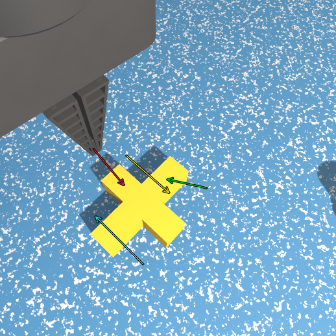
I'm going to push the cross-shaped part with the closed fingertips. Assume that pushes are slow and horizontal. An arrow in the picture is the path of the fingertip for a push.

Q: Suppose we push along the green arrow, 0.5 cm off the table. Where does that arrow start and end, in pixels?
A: From (206, 188) to (167, 179)

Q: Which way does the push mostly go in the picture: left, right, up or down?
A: left

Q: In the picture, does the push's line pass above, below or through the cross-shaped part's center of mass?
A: Above it

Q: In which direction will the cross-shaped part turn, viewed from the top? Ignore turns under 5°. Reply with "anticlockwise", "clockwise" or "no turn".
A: anticlockwise
